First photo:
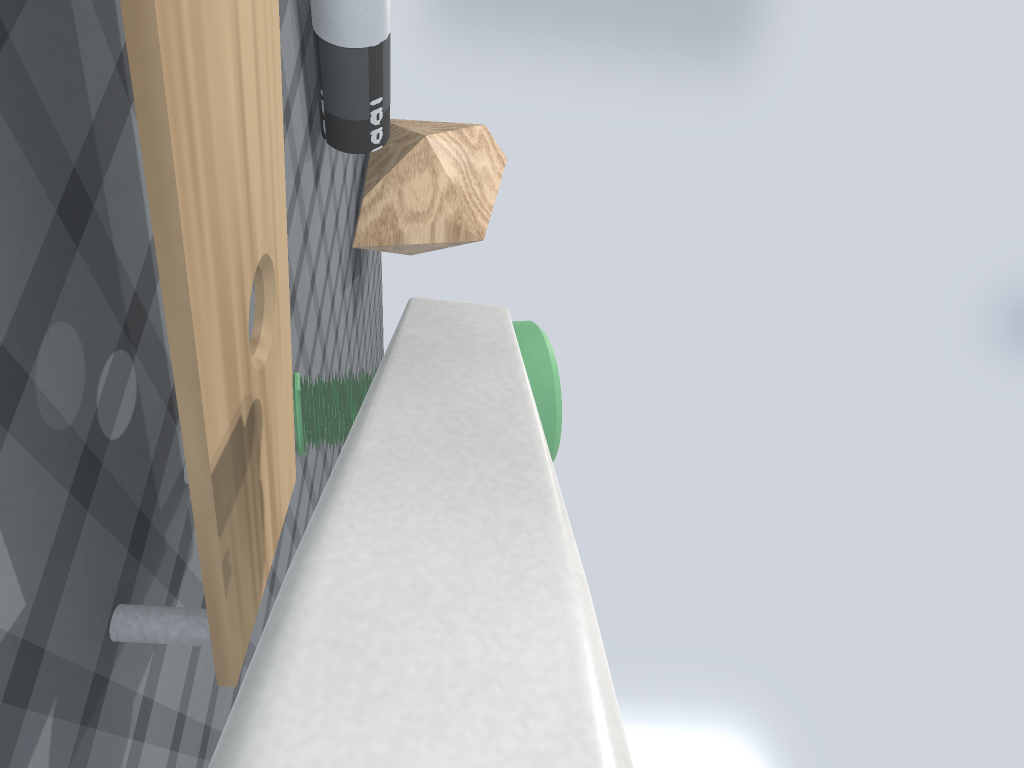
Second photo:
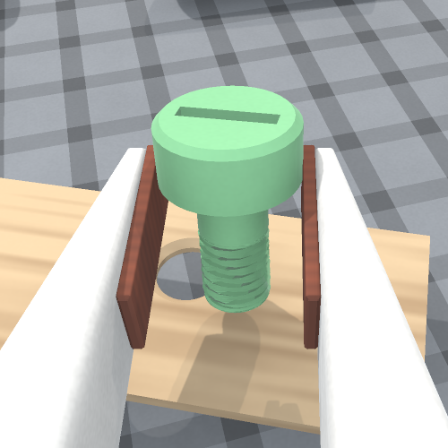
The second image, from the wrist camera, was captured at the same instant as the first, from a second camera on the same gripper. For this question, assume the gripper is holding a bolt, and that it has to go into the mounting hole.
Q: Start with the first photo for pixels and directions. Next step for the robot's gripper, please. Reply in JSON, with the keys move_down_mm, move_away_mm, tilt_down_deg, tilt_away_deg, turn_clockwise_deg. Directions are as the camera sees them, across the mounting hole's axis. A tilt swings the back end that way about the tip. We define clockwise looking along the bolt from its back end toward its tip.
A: {"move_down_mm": -13.5, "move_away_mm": -0.6, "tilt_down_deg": 8, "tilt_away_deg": -8, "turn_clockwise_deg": 0}
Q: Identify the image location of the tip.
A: (295, 414)
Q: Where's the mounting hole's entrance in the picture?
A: (263, 311)
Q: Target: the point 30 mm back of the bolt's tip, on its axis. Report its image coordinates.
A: (507, 399)
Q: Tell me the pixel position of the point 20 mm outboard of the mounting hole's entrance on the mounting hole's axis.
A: (411, 325)
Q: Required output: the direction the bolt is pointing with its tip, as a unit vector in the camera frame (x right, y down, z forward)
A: [-0.97, 0.06, -0.24]
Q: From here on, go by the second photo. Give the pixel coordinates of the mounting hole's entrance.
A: (188, 269)
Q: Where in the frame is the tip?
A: (237, 291)
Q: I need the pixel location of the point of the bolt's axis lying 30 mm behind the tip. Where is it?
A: (229, 144)
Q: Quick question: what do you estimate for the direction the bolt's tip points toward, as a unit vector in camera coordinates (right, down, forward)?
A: [0.00, 0.84, 0.54]
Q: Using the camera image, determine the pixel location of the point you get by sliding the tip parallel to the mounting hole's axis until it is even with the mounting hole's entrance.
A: (238, 308)
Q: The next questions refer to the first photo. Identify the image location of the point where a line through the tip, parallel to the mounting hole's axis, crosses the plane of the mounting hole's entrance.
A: (255, 411)
